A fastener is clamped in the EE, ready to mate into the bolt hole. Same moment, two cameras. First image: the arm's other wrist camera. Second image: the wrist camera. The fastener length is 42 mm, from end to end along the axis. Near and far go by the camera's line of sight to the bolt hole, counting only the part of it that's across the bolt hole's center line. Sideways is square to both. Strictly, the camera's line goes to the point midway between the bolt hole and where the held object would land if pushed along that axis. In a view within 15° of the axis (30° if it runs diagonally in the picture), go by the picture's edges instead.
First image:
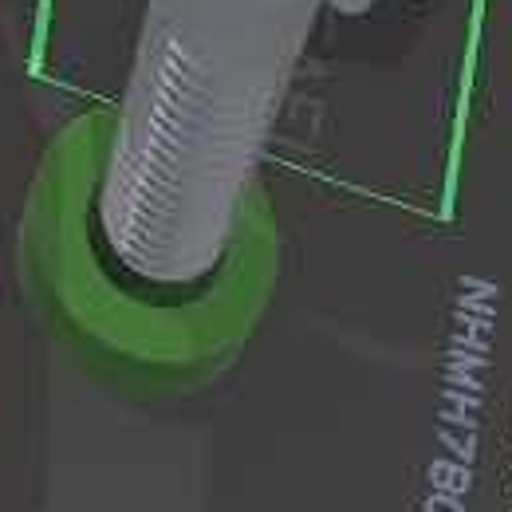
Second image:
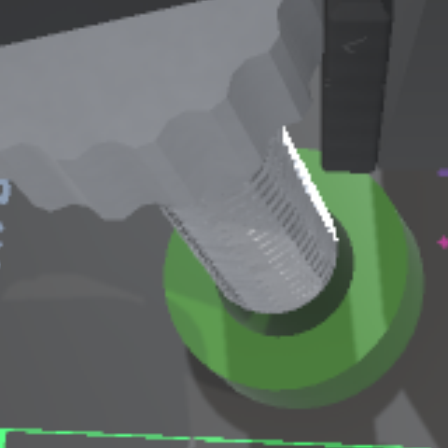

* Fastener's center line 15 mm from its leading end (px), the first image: [214, 61]
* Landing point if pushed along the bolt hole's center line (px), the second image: [283, 263]
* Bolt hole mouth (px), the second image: [283, 266]
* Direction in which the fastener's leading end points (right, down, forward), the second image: [0.26, 0.39, 0.88]
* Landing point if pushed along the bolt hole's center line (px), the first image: [156, 236]
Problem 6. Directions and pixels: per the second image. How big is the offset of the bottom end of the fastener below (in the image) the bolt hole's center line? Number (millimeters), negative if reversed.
0
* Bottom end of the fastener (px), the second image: [274, 253]
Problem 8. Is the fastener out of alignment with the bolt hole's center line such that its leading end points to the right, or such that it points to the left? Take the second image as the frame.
Left
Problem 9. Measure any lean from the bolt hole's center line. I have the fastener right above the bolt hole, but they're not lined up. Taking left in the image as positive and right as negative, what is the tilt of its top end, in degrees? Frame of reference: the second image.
-4°
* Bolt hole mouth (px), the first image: [156, 232]
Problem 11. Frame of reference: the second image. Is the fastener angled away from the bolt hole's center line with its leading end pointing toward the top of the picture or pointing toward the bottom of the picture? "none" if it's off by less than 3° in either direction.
none
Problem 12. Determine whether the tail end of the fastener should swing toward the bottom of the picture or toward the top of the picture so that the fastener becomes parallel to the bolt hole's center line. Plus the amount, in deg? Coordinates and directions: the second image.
Down, 1°
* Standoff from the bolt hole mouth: 2 mm
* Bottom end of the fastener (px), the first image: [164, 217]
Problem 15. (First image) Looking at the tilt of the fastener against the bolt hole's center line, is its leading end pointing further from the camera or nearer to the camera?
Further
